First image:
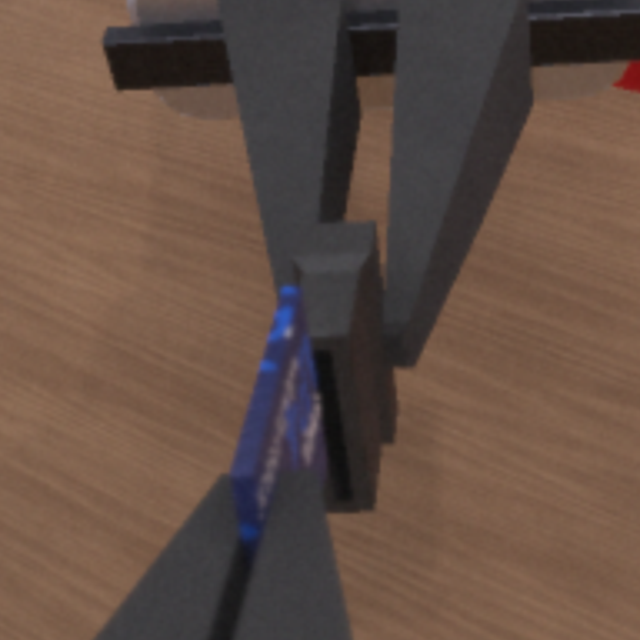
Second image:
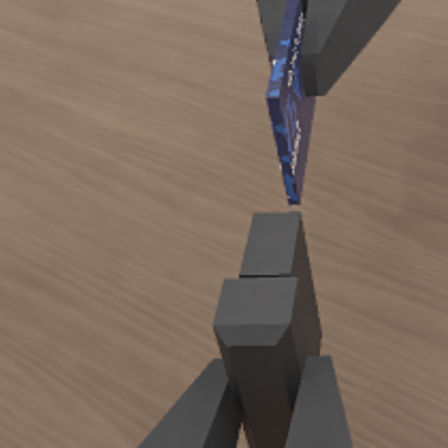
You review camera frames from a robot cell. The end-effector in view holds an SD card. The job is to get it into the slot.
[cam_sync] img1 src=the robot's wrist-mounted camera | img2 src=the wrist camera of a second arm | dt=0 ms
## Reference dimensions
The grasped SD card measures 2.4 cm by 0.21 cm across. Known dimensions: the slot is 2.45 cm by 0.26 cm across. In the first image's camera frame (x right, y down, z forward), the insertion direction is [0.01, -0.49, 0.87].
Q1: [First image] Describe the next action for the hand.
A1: Tilt the SD card's back end 3° away from the camera, pivoting on its leading end. Move the SD card 4.3 mm right and 16.2 mm away from the camera. Then guide it straight in.

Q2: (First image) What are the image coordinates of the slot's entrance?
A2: [333, 428]

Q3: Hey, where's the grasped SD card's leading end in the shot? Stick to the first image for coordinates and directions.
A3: [306, 377]

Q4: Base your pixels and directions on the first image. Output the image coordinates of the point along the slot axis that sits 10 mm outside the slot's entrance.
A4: [324, 482]

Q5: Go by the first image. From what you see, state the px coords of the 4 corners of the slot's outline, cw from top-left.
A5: [310, 350], [331, 349], [354, 500], [334, 501]

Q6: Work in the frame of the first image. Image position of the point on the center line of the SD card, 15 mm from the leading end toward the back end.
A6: [286, 461]

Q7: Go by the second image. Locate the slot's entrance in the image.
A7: [290, 275]

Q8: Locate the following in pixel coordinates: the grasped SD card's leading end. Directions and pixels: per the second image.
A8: [283, 154]

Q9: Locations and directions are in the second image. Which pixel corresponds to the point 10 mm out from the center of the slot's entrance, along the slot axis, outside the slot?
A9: [297, 233]

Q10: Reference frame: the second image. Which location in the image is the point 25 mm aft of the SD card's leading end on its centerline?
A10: [299, 68]

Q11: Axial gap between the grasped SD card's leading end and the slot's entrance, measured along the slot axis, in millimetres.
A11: 11.5 mm

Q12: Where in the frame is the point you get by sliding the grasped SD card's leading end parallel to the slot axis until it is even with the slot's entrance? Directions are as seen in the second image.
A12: [274, 200]

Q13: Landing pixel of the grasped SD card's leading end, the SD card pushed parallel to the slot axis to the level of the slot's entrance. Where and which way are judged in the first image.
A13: [318, 319]

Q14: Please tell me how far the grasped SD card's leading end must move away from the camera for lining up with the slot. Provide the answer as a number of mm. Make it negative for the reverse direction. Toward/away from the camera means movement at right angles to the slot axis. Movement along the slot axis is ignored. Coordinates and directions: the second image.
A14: +16.1
